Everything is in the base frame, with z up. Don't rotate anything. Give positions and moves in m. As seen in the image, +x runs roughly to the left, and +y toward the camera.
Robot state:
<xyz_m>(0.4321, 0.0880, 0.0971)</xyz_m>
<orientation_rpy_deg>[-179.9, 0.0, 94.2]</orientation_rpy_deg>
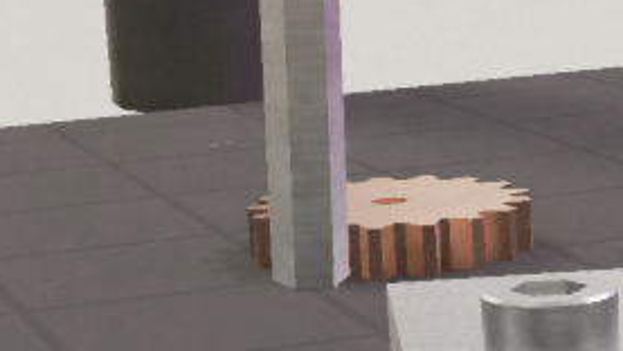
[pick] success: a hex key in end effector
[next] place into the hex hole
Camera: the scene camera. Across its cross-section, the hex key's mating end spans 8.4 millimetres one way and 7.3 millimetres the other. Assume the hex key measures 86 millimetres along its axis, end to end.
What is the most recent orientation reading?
[-179.9, 0.0, 94.2]
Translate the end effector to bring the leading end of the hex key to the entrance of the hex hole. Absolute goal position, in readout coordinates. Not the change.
(0.4064, 0.0901, 0.0951)
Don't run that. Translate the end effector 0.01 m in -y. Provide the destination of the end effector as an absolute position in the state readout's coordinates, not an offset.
(0.4321, 0.0780, 0.0971)
